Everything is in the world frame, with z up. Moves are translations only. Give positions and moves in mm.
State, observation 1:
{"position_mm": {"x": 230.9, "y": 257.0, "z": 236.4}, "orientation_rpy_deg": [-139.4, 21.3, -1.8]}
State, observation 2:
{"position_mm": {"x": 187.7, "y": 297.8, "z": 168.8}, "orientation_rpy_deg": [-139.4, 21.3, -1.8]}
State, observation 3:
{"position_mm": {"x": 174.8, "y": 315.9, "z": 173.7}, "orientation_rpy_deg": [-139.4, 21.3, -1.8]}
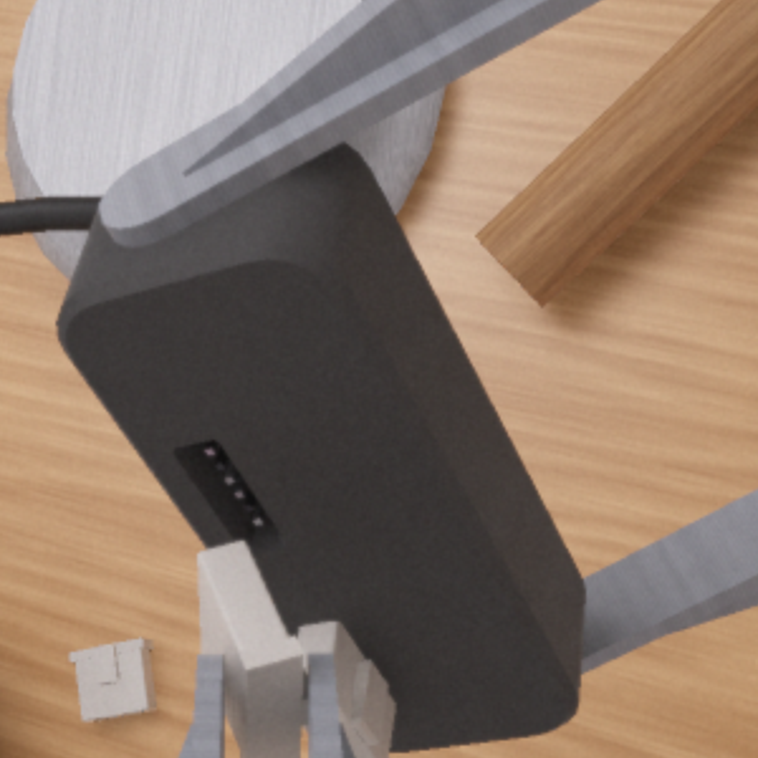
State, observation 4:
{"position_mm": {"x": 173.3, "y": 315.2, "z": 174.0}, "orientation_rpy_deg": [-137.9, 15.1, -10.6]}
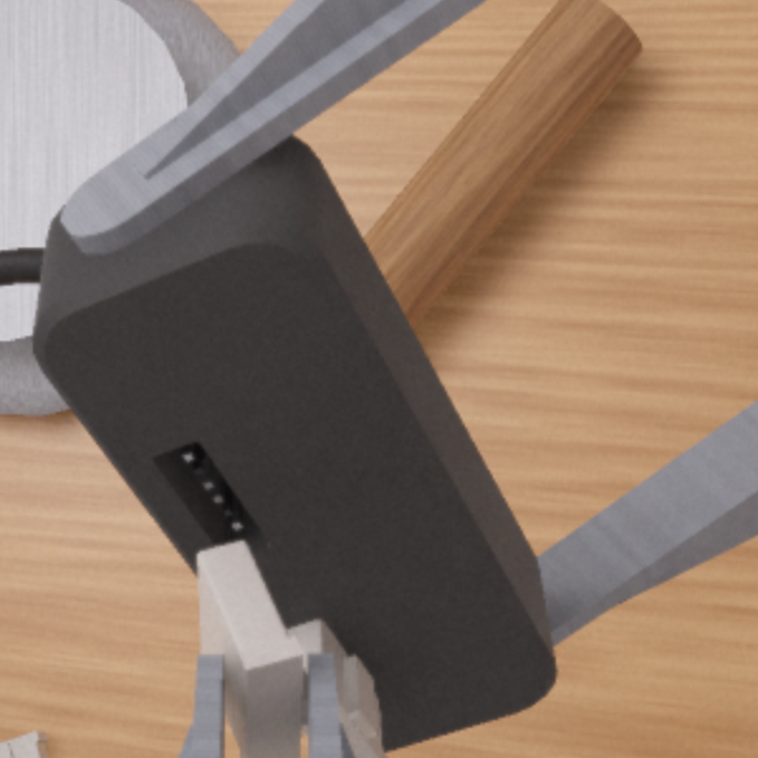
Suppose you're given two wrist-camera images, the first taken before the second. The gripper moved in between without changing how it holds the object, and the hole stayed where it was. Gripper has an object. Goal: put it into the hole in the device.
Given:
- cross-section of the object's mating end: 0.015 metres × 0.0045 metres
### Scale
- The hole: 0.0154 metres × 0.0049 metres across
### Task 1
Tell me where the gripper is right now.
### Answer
{"x": 173.3, "y": 315.2, "z": 174.0}
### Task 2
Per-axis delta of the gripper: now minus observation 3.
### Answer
{"x": -1.5, "y": -0.7, "z": 0.3}
